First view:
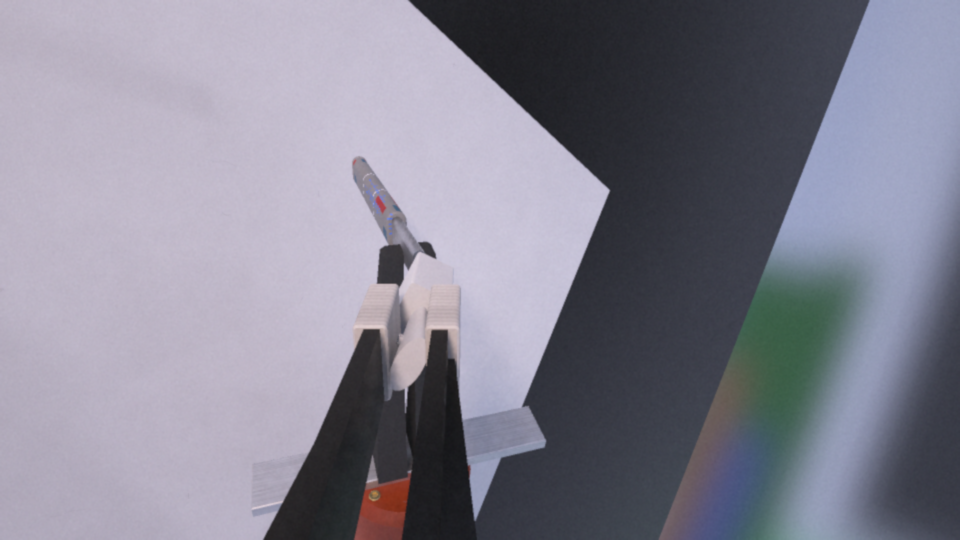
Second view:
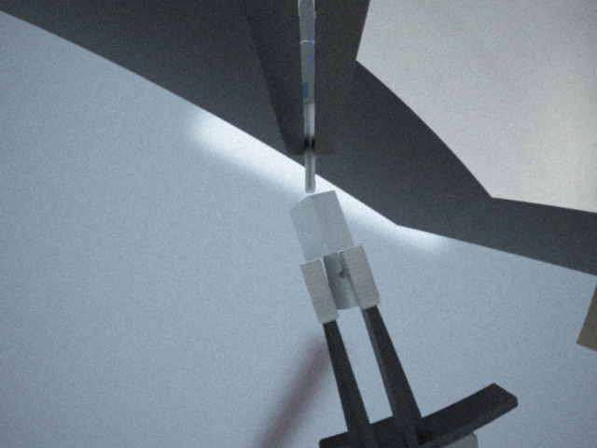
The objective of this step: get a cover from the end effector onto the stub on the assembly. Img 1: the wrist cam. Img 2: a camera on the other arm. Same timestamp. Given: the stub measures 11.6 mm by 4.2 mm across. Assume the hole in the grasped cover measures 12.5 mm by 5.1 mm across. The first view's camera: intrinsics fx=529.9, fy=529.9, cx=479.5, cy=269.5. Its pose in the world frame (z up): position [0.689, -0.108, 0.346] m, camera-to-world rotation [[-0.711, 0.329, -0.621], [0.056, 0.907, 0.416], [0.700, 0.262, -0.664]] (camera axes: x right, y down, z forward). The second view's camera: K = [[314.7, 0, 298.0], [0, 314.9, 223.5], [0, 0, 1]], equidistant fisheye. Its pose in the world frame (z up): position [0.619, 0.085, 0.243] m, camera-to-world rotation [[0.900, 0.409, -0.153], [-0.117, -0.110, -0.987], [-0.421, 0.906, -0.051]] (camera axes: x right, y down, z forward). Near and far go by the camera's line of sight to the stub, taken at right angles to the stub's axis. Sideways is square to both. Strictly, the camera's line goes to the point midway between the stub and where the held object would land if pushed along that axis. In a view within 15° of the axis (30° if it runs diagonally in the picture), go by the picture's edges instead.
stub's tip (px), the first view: (419, 267)
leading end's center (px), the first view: (423, 285)
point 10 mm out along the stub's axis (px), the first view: (427, 280)
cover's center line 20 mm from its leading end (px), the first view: (417, 316)
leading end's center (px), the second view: (311, 200)
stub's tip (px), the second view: (310, 190)
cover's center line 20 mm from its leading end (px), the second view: (327, 248)
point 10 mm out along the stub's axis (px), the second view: (310, 214)
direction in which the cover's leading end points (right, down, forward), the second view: [-0.31, -0.94, 0.12]
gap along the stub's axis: 4.9 mm
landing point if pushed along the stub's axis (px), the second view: (310, 188)
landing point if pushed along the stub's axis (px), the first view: (419, 279)
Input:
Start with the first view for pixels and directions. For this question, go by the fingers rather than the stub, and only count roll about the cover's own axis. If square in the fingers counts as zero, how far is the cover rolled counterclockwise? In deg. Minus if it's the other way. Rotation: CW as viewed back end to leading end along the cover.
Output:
-27
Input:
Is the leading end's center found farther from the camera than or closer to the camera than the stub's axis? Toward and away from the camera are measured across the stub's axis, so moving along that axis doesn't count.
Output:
farther
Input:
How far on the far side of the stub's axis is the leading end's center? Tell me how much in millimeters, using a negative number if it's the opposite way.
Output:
3.4
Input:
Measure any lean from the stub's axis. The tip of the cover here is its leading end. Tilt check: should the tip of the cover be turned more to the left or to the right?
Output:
left
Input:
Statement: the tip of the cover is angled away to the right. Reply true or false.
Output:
true
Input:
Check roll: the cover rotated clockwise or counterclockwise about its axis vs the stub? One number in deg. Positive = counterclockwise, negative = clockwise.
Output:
-27
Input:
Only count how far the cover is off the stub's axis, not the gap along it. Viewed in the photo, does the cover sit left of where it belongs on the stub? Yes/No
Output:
Yes
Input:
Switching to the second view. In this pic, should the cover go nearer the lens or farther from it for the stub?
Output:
Farther
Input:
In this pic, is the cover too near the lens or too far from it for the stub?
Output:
Too near
